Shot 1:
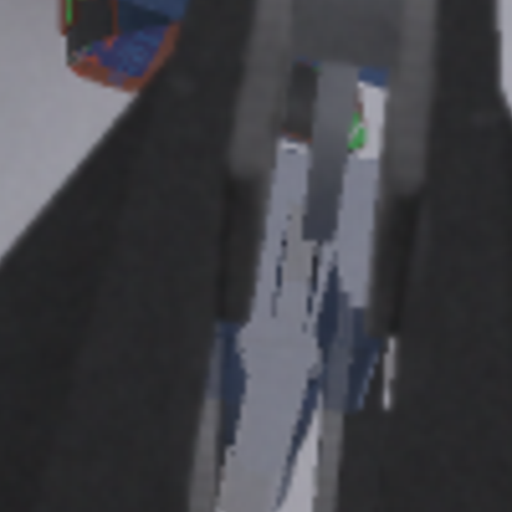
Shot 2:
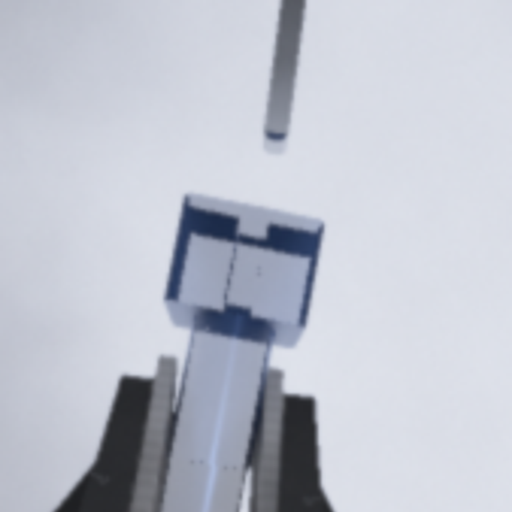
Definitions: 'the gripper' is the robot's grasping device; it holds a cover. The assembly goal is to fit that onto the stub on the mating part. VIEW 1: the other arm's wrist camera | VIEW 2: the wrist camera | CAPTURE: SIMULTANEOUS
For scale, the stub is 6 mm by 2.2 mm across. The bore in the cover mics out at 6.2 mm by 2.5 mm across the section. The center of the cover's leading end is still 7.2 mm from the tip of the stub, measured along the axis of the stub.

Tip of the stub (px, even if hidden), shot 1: [322, 204]
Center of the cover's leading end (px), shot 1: [303, 243]
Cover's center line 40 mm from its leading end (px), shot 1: [251, 477]
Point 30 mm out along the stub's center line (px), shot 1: [299, 381]
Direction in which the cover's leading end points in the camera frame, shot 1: [0.23, -0.64, -0.73]
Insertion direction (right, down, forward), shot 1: [0.18, -0.59, -0.78]
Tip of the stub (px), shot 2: [274, 147]
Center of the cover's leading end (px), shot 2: [253, 227]
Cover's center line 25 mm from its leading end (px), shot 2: [200, 504]
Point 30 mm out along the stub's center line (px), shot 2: [230, 482]
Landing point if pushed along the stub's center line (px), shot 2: [263, 148]
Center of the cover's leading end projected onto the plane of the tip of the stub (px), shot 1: [309, 193]
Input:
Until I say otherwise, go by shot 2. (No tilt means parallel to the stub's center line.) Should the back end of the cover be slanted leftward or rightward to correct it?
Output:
It should be slanted rightward.
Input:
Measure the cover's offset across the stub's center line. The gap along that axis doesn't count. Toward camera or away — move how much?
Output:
0.7 mm toward the camera.
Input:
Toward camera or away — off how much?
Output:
0.7 mm away from the camera.
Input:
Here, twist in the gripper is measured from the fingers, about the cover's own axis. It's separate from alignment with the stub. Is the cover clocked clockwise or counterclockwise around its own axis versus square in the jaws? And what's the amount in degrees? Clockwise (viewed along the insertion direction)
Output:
Counterclockwise, 1°
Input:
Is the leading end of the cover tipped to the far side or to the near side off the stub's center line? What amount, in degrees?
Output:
Far side, 4°
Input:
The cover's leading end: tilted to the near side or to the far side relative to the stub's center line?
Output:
Far side
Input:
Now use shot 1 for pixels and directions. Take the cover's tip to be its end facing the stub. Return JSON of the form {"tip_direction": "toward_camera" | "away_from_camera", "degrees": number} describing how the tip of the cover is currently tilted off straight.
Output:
{"tip_direction": "away_from_camera", "degrees": 4}
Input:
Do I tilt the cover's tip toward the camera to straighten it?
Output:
Yes.
